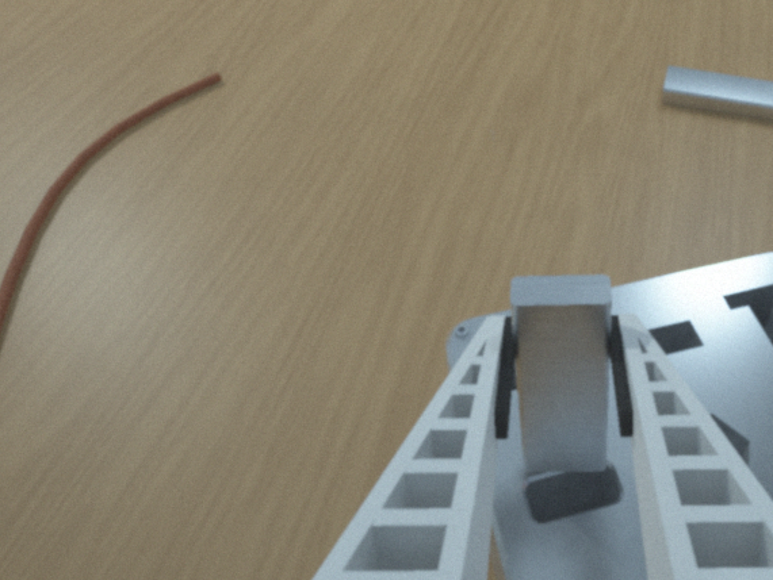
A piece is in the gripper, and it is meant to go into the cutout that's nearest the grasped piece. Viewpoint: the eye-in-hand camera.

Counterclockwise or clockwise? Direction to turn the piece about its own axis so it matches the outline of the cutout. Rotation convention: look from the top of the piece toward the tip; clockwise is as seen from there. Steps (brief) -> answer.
Across its tip, its midline runs from (523, 457) to (605, 456)
Matched to the cutout, that would run from (524, 467) to (603, 445)
So it's rolled about 17° clockwise
So: counterclockwise

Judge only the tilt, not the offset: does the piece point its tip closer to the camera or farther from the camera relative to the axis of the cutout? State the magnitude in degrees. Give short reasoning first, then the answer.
Tip at (564, 456)
50 mm back along its center line: (561, 315)
If it were straight, that would be at (578, 339)
The difference has a component of 23.0 px farther from the camera
At about 3.88 px/mm, that's 23.0 / 3.88 = 5.9 mm
Its top leans asin(5.9 / 50) = 7° that way, so its tip points closer to the camera
So: 7° closer

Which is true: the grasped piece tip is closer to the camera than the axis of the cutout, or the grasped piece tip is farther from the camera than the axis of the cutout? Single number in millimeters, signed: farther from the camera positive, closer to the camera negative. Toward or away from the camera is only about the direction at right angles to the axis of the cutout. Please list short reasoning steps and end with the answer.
Tip at (564, 456), cutout at (572, 490)
Gap along the axis ≈ 4.3 mm
Pushed straight in, it lands at (563, 464)
Its miss has a component of 24.0 px farther from the camera
Scale that way ≈ 3.75 px/mm
Offset = 24.0 / 3.75 = 6.4 mm
So: 6.4

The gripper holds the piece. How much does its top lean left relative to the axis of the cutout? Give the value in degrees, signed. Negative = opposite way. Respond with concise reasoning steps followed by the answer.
Tip at (564, 456)
50 mm back along its center line: (561, 315)
If it were straight, that would be at (578, 339)
The difference has a component of 20.3 px left
At about 4.81 px/mm, that's 20.3 / 4.81 = 4.2 mm
Its top leans asin(4.2 / 50) = 5° that way, so its tip points right
So: 5

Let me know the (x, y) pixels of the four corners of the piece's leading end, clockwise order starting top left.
(523, 442), (604, 441), (606, 471), (522, 472)

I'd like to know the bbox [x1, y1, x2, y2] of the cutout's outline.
[522, 458, 623, 524]

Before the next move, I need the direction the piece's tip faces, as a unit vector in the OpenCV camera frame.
[0.03, 0.80, 0.61]

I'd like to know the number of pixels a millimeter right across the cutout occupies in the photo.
4.0
